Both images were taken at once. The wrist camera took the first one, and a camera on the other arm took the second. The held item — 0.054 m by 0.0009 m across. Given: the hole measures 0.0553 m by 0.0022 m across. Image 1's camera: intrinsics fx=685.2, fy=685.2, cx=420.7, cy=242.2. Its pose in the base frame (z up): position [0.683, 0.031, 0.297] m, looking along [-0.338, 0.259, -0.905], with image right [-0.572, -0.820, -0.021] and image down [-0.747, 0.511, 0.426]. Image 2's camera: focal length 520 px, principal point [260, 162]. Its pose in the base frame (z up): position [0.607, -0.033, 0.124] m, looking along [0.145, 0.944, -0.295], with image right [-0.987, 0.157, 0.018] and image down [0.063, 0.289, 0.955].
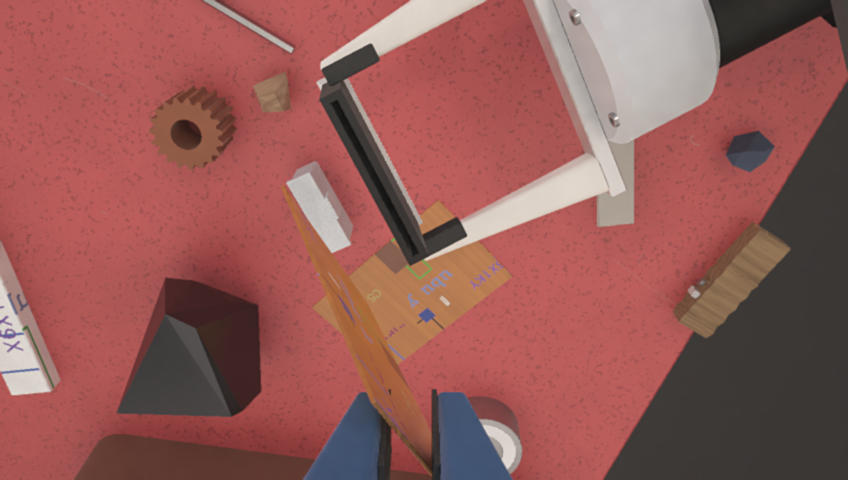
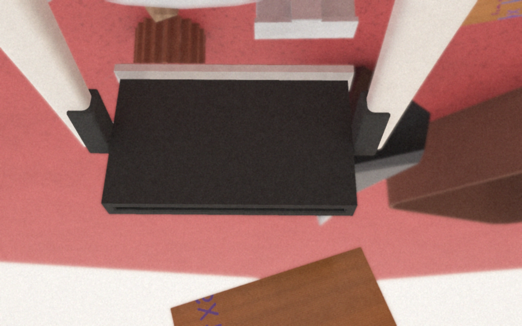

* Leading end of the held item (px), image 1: [328, 250]
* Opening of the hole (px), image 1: [376, 181]
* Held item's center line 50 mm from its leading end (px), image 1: [377, 357]
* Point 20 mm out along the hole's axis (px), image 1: [380, 199]
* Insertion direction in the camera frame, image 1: [-0.11, -0.34, 0.93]
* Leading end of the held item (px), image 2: [267, 276]
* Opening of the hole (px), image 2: [229, 209]
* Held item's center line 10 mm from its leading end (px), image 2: [279, 311]
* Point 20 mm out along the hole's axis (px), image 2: [226, 293]
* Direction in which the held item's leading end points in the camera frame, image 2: [-0.30, -0.79, 0.53]
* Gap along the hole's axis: 11 mm
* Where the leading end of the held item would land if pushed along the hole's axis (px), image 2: [267, 238]
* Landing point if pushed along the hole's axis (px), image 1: [328, 238]

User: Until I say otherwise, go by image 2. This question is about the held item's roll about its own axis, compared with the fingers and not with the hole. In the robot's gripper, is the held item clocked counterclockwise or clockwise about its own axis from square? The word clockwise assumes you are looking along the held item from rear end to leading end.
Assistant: Counterclockwise

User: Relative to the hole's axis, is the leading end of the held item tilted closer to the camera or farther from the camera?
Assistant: Farther

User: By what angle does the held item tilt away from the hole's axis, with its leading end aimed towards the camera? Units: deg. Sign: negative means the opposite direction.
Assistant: -8

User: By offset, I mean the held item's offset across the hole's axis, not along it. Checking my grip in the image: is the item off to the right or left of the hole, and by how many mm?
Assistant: Right, 10 mm

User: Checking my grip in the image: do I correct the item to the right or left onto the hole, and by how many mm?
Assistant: Left, 10 mm

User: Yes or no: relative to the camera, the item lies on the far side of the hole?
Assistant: Yes

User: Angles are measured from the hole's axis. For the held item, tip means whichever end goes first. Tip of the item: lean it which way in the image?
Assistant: Right

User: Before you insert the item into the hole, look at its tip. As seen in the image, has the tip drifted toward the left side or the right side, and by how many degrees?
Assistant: The left side, 18 degrees

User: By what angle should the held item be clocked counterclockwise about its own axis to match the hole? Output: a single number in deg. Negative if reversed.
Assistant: -2

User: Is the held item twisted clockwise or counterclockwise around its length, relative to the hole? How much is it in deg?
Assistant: Counterclockwise, 2 degrees

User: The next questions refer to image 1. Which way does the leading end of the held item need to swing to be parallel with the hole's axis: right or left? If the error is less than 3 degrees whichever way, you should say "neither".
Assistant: Right
